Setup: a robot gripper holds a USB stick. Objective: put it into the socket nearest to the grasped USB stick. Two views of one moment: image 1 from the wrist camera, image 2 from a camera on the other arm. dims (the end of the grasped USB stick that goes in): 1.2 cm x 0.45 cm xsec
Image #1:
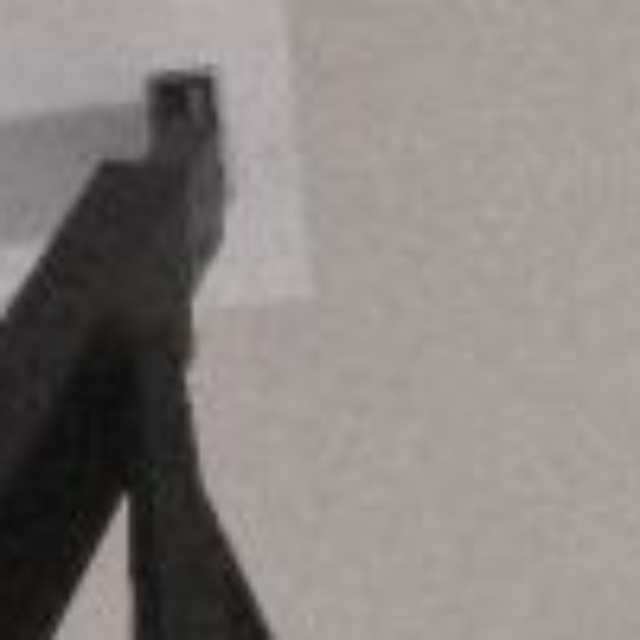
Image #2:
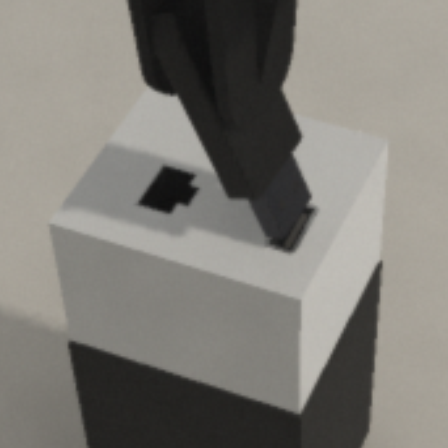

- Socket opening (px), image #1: (191, 142)
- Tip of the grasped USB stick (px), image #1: (197, 178)
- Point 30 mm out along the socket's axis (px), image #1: (219, 349)
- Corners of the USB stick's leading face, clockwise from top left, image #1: (169, 113), (222, 120), (224, 241), (174, 233)
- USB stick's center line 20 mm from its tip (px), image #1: (116, 320)
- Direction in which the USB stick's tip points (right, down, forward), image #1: [0.35, -0.57, 0.74]
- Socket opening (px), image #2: (291, 226)
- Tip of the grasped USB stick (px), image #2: (289, 217)
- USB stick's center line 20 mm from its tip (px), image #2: (250, 134)
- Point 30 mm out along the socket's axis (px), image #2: (292, 105)
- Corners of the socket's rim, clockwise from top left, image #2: (292, 202), (314, 209), (291, 250), (268, 243)
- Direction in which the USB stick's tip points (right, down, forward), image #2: [0.34, 0.66, 0.67]
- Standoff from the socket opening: 3.7 mm
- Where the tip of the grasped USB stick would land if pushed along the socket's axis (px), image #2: (289, 230)
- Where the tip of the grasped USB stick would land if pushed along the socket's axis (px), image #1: (194, 156)

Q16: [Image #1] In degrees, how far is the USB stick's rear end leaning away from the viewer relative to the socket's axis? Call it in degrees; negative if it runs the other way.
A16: 1

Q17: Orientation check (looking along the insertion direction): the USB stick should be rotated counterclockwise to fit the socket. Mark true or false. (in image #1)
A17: True

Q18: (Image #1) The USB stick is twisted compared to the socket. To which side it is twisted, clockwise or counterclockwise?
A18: Clockwise

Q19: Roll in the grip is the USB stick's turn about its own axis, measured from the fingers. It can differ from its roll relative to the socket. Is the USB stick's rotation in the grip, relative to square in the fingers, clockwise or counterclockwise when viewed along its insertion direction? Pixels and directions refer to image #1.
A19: Counterclockwise

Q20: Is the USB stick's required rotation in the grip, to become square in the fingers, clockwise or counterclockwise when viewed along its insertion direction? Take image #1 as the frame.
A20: Clockwise

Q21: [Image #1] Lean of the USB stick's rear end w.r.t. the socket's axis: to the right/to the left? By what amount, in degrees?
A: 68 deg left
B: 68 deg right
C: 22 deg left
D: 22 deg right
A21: C
